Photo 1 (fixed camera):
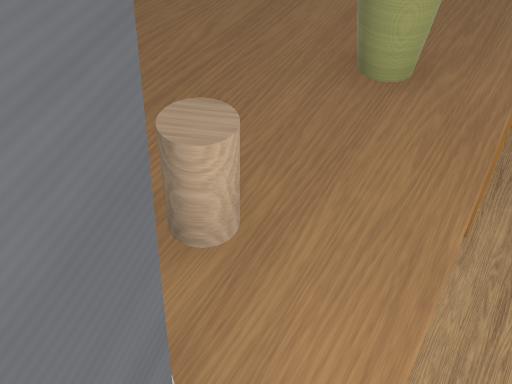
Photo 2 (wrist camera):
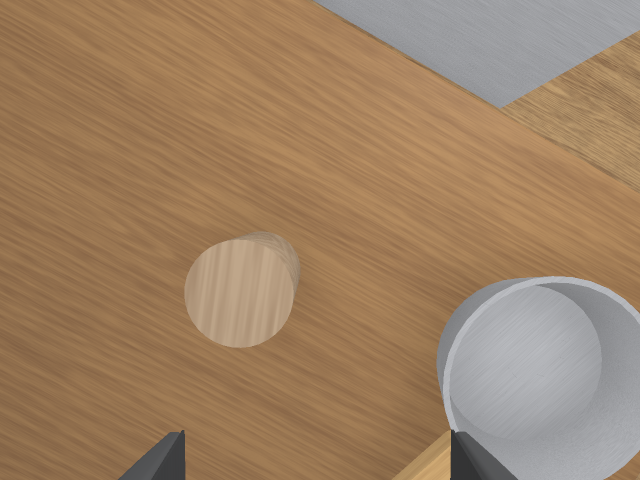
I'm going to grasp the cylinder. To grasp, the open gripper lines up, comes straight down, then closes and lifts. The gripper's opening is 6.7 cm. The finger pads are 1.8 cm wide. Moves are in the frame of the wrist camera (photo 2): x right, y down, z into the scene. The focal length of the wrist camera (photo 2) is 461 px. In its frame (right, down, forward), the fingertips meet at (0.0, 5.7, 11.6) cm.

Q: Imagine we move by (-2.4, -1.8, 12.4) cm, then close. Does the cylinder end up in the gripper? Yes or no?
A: No

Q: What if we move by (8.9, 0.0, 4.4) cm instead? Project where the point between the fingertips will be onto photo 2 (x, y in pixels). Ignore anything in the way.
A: (576, 402)

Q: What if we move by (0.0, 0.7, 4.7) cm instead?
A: (318, 419)

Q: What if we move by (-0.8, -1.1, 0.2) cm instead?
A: (288, 416)
